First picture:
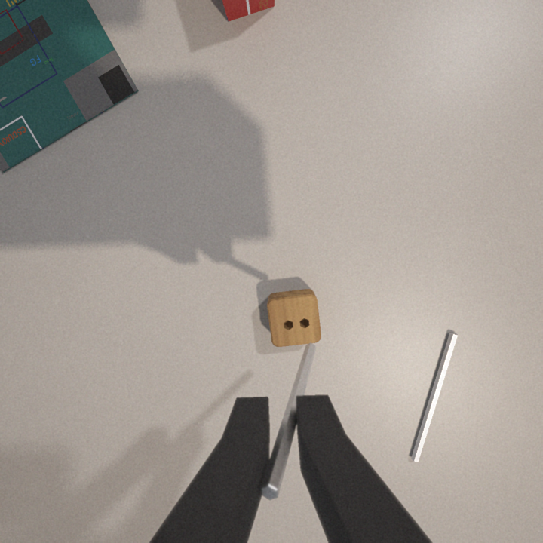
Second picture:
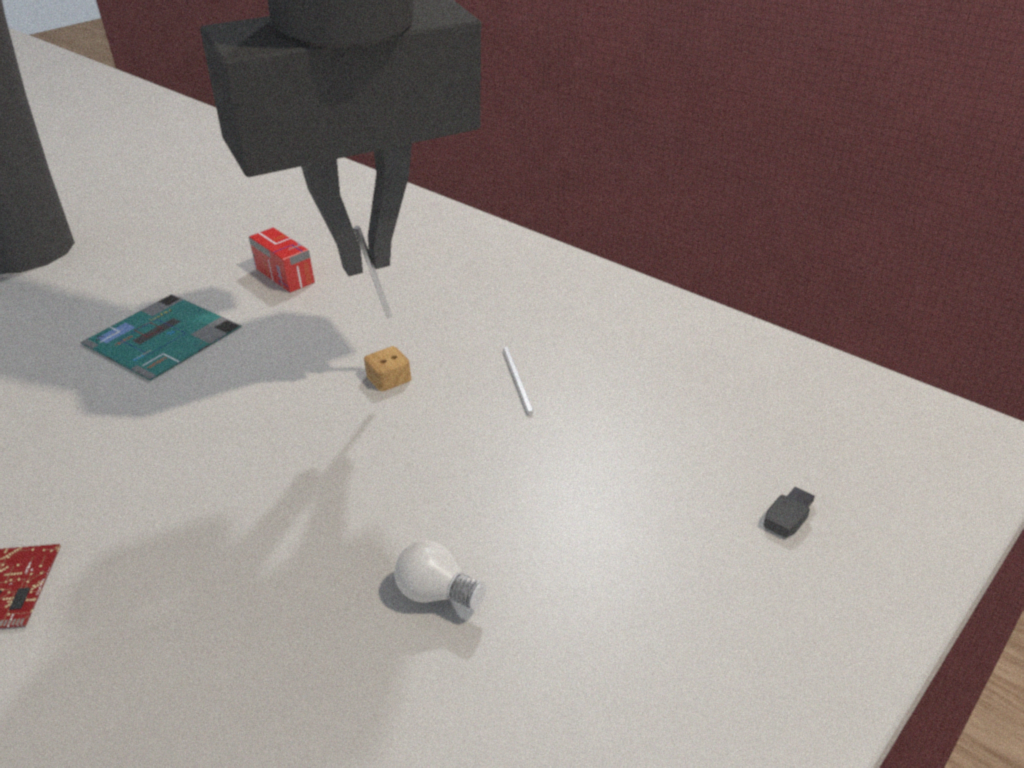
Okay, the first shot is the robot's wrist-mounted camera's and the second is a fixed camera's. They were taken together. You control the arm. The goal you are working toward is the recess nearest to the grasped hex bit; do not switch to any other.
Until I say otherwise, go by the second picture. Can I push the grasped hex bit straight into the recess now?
Not yet. Swing the grasped hex bit's back end 9 degrees to the right and 10 degrees away from the viewer, pivoting on its tip. Roll it 5 degrees anticlockwise, as seen from its back end. Move the grasped hex bit 0.6 mm to the left and 0.7 mm away from the viewer. Then slide it straight in.
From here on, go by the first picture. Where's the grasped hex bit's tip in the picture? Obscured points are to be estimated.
[310, 347]
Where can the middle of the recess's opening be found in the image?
[304, 323]
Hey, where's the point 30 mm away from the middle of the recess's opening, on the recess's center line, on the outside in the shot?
[309, 343]
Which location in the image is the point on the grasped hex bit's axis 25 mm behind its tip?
[301, 380]
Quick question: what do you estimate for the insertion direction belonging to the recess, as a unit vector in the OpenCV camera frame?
[0.02, -0.14, 0.99]
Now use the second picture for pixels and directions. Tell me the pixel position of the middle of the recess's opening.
[393, 357]
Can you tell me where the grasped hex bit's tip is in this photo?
[389, 316]
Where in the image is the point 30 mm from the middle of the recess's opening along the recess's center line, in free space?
[388, 318]
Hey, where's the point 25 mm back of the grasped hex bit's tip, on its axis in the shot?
[378, 287]
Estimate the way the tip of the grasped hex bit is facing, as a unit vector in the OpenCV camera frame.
[0.16, 0.65, 0.74]
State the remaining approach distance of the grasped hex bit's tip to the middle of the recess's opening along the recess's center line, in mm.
32.3 mm
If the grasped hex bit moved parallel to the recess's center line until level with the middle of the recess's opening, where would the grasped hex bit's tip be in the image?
[394, 357]
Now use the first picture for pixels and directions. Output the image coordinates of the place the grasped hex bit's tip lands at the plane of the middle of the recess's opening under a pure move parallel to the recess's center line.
[305, 324]
